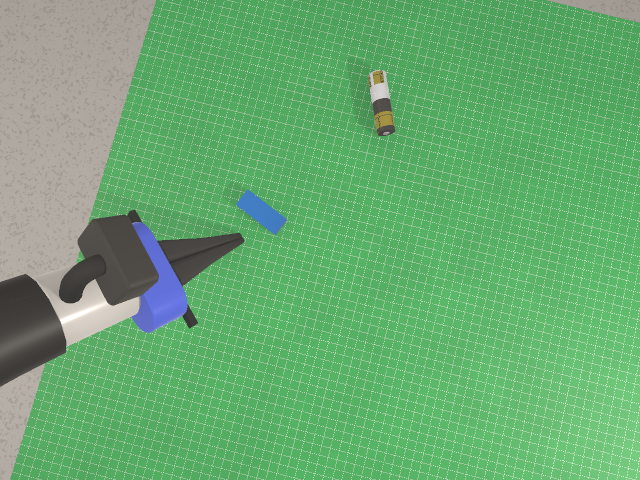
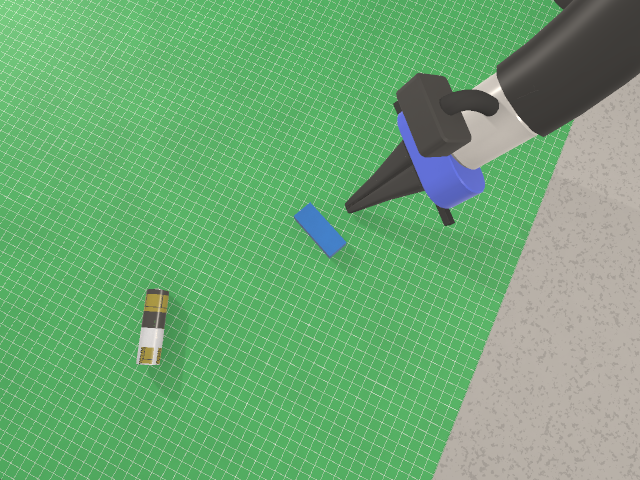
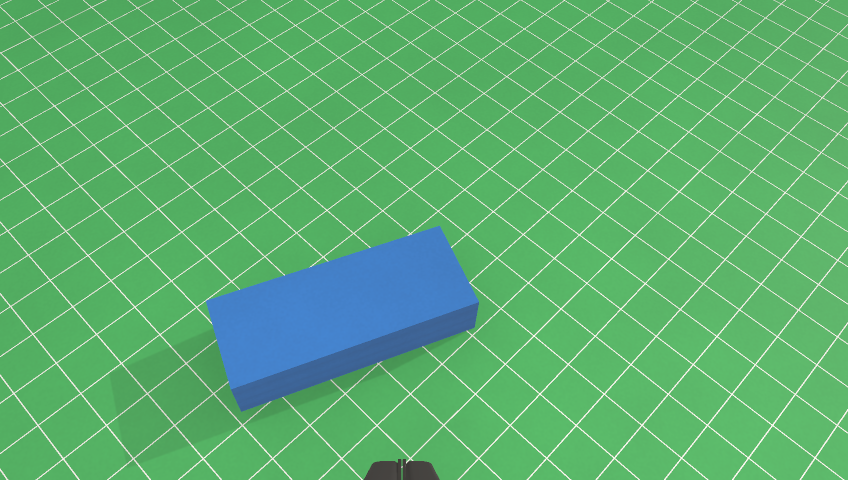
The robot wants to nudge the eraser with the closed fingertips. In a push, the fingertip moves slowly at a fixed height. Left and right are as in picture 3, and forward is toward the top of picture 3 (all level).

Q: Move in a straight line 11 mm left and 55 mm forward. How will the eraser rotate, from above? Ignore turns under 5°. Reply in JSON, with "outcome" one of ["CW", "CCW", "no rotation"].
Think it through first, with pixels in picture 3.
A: The push goes from (401, 469) to (361, 242).
In picture 3, it goes mostly up.
The center of mass is at (344, 314). Projected to the push's height, it's at (345, 318).
The push's line passes right of the center of mass.
Pushing up, right of the center of mass, turns it counterclockwise.
Answer: {"outcome": "CCW"}
